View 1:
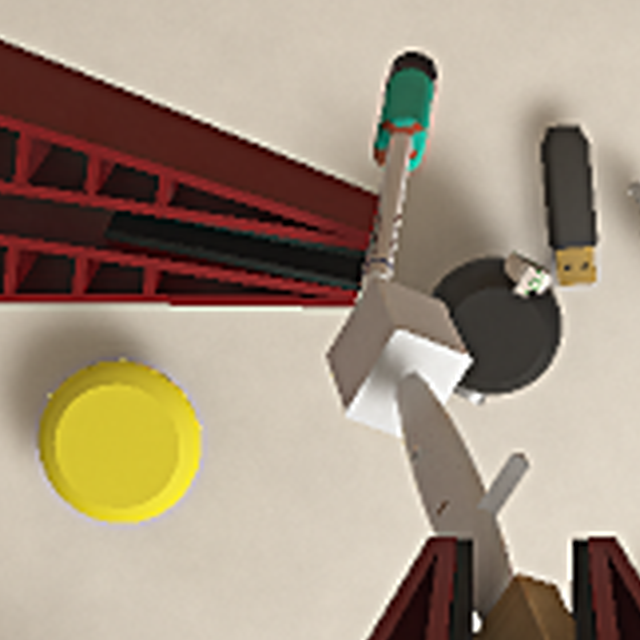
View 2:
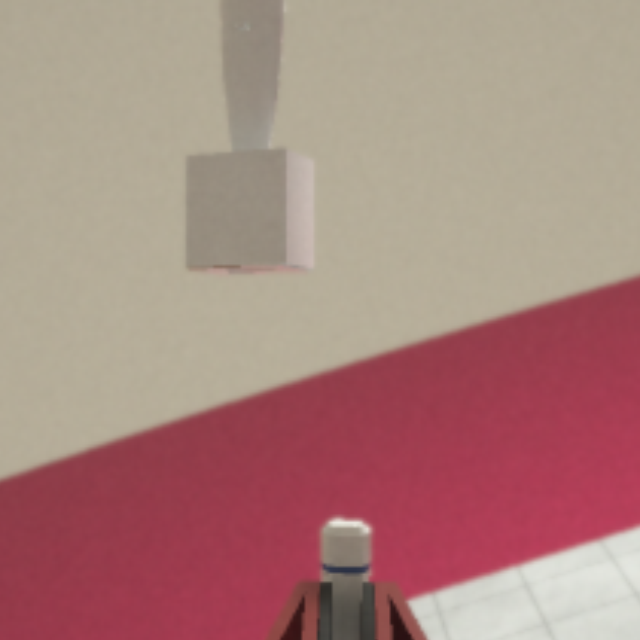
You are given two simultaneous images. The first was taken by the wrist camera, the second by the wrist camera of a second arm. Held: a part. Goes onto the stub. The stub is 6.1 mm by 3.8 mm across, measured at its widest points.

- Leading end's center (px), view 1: [384, 329]
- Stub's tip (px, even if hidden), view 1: [373, 294]
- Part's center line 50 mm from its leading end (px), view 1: [487, 577]
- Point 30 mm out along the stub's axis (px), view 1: [355, 400]
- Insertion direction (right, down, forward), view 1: [-0.04, -0.59, 0.81]
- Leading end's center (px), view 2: [250, 270]
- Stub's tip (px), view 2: [346, 523]
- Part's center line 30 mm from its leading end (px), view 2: [251, 27]
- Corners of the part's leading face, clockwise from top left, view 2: [183, 269], [284, 265], [315, 271], [219, 275]
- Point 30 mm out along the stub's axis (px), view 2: [348, 287]
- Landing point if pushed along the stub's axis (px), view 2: [254, 517]
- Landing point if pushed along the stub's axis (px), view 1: [400, 224]
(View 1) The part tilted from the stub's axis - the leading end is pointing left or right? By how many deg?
Left, 16°
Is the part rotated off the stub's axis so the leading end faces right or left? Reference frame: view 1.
Left
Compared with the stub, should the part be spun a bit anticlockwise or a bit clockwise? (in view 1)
anticlockwise
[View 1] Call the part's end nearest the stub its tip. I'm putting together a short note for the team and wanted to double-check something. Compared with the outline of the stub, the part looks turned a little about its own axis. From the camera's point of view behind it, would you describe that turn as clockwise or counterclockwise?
Clockwise
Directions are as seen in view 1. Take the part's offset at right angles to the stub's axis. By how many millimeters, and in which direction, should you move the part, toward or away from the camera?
11.6 mm away from the camera
